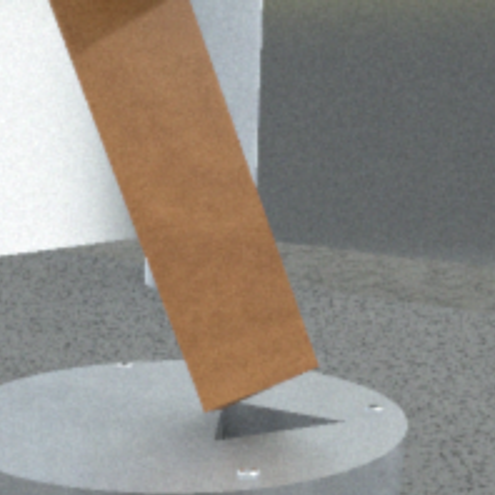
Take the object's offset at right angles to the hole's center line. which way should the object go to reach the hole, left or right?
right
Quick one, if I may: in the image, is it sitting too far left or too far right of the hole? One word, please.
left
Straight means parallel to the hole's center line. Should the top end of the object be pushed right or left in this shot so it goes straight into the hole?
Right.
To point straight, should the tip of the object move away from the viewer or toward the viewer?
away
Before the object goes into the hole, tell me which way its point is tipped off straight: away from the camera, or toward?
Toward
